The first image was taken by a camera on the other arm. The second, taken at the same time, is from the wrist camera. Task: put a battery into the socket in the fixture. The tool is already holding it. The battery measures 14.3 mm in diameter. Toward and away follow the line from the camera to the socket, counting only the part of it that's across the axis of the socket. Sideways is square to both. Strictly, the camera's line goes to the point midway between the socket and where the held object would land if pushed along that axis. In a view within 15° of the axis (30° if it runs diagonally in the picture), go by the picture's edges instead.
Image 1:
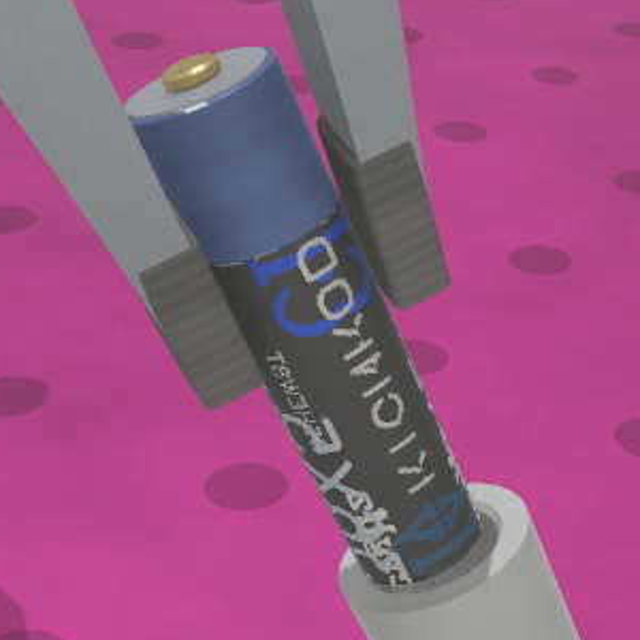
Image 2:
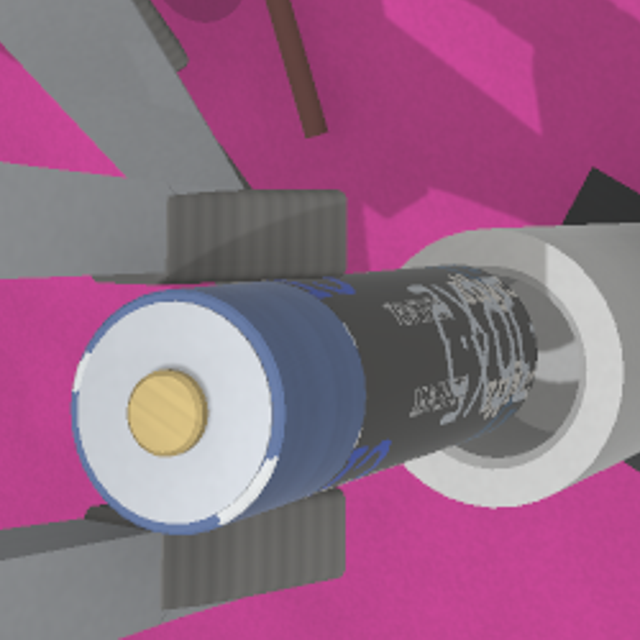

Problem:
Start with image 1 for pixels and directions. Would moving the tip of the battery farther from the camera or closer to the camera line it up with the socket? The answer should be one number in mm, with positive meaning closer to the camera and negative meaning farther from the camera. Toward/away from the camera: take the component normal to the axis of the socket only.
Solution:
-2.4
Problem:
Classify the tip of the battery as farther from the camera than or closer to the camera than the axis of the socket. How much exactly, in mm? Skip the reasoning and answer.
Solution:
2.4 mm closer
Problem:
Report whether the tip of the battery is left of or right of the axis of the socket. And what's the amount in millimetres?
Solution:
1.0 mm left
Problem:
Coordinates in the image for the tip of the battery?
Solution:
(422, 545)
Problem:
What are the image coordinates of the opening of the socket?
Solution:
(432, 545)
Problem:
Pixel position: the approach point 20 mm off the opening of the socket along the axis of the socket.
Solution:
(359, 392)
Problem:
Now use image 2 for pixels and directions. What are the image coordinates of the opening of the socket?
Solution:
(490, 366)
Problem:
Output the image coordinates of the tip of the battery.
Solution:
(456, 351)
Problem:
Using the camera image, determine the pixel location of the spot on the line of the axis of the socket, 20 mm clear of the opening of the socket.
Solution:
(404, 388)
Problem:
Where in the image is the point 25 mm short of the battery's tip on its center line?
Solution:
(338, 376)
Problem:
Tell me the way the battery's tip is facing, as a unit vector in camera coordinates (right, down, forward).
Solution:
[0.35, 0.12, 0.93]
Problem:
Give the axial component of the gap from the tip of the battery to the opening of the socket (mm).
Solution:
2.1
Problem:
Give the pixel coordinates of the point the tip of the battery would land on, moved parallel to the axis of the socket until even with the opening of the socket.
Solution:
(465, 349)
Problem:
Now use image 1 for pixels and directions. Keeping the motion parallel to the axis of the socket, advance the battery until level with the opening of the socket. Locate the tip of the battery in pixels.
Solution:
(429, 559)
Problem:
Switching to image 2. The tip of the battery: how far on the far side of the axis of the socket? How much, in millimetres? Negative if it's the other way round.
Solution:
1.9
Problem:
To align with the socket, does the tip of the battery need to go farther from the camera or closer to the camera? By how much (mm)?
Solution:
1.9 mm closer
